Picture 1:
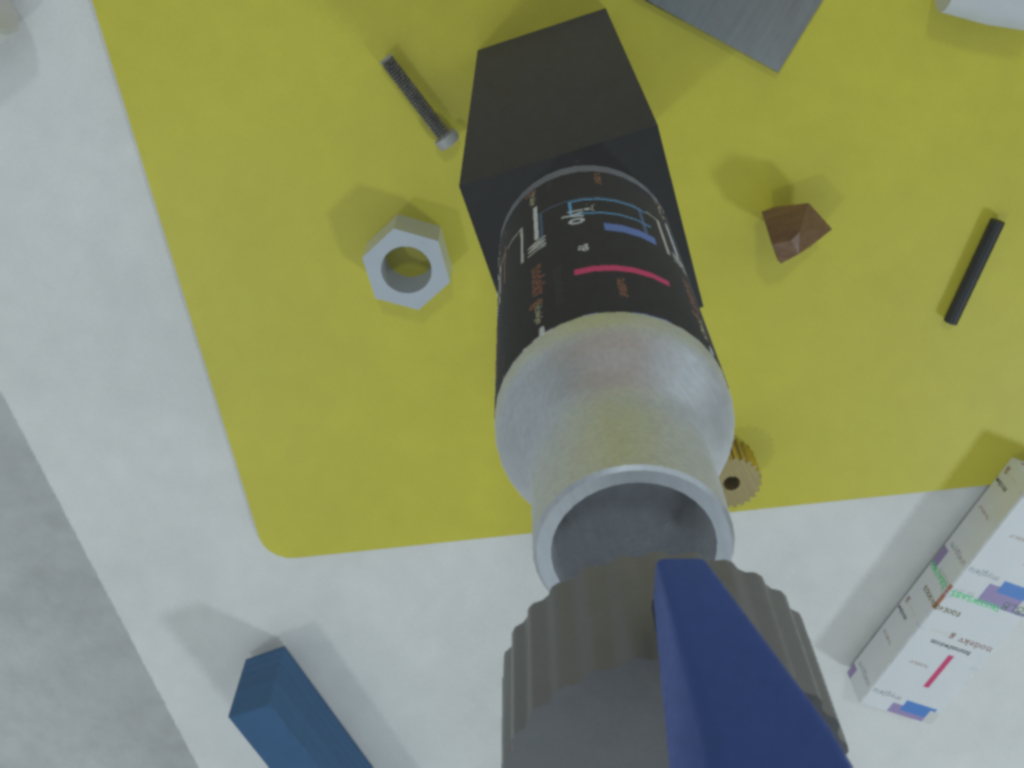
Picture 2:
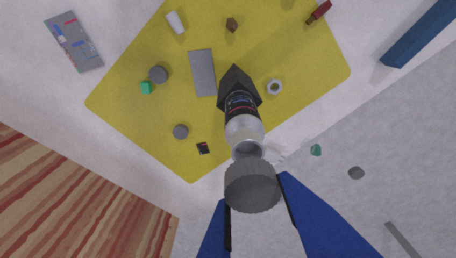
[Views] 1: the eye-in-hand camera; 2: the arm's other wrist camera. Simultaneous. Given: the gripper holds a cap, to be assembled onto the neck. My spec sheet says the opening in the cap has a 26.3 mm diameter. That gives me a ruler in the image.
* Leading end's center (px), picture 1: (656, 673)
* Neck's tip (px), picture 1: (633, 551)
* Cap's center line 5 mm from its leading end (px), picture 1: (662, 710)
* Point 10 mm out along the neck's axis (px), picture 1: (642, 605)
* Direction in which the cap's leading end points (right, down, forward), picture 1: [0.00, -0.49, 0.87]
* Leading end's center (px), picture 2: (249, 177)
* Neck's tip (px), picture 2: (248, 154)
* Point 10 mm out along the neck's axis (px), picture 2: (249, 163)
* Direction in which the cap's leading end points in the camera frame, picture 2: [0.00, -0.49, 0.87]
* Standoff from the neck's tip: 22.3 mm
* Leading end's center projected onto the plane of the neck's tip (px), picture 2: (246, 155)
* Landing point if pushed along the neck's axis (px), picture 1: (634, 541)
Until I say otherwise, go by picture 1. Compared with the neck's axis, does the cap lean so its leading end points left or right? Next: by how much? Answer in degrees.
0 degrees
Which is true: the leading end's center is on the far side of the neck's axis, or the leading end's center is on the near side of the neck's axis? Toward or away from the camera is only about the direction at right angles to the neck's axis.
Near side
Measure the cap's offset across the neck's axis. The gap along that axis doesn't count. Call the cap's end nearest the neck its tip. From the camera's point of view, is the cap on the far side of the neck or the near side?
The near side
